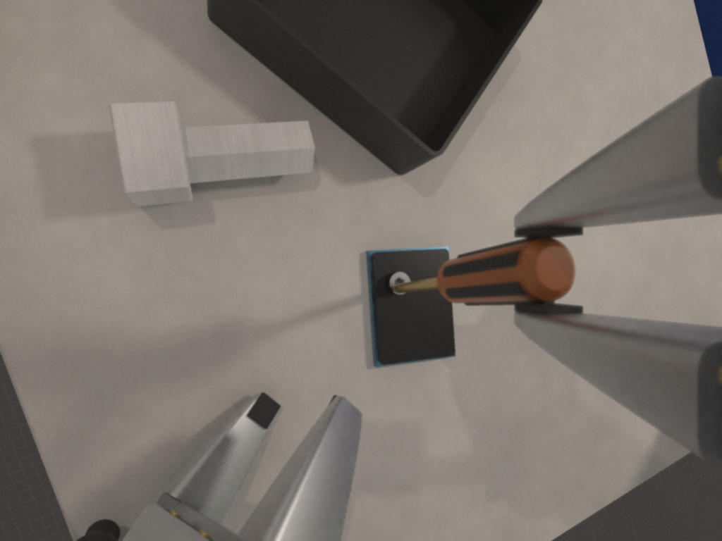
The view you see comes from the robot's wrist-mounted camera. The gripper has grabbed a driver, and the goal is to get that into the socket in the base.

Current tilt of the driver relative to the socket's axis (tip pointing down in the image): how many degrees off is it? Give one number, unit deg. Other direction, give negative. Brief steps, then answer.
Tip at (397, 288)
50 mm back along its center line: (433, 283)
If it were straight, that would be at (439, 290)
The difference has a component of 6.1 px up in the image
At about 2.11 px/mm, that's 6.1 / 2.11 = 2.9 mm
Its back end leans asin(2.9 / 50) = 3° that way, so its tip points down in the image
So: 3
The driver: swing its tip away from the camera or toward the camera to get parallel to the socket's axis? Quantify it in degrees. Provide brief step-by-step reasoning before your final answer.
If it were straight, the driver would be seen about 23° from end-on
It's seen about 20° from end-on
Its back end leans 23 - 20 = 3° toward the camera, so its tip points away from the camera
So: toward, 3°
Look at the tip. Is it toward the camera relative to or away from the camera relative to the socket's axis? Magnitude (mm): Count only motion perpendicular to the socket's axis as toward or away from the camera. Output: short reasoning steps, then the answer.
Tip at (397, 288), socket at (400, 283)
Gap along the axis ≈ 4.0 mm
Pushed straight in, it lands at (395, 288)
Its miss has a component of 4.8 px toward the camera
Scale that way ≈ 1.57 px/mm
Offset = 4.8 / 1.57 = 3.1 mm
So: toward, 3.1 mm
